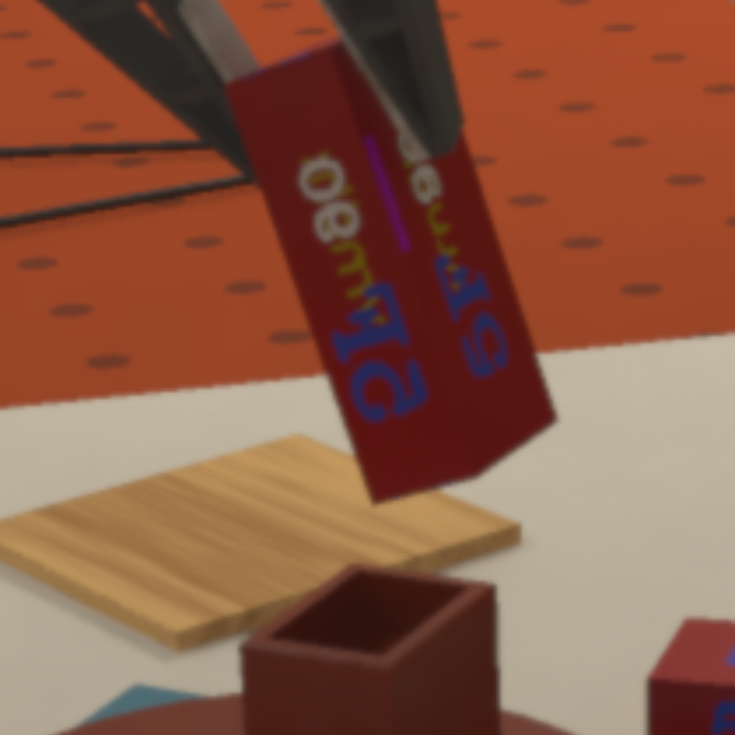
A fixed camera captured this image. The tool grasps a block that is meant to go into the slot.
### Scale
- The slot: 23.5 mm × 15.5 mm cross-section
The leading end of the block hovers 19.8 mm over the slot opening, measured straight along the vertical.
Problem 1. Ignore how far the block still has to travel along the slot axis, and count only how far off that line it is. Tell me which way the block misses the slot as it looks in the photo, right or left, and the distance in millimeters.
Right, 12.0 millimeters
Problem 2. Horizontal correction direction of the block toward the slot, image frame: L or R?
L
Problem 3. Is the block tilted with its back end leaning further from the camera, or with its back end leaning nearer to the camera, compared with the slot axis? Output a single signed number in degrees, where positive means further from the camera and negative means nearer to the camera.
11
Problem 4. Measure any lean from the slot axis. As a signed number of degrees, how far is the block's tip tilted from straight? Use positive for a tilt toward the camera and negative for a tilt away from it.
+11°
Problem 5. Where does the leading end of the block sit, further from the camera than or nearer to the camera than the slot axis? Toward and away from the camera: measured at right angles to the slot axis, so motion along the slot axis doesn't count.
nearer
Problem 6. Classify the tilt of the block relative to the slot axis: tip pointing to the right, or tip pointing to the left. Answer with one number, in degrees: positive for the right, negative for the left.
17
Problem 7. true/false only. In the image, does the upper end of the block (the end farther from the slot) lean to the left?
true
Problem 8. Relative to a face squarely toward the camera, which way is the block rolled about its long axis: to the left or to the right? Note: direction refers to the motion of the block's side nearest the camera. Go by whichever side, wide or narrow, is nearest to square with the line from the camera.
left
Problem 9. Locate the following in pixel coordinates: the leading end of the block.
(467, 464)
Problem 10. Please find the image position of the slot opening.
(369, 612)
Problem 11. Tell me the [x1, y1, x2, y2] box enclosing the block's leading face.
[372, 422, 559, 506]
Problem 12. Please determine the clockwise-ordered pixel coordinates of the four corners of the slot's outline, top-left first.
(265, 638), (357, 570), (471, 586), (382, 656)
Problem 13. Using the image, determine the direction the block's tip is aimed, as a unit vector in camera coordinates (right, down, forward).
[0.34, 0.89, 0.30]
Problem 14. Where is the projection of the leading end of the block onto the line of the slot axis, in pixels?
(362, 452)
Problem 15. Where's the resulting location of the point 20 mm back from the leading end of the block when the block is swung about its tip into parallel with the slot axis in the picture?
(461, 292)
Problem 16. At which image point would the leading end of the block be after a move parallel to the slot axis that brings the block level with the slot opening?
(472, 625)
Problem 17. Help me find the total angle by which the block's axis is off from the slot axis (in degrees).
20
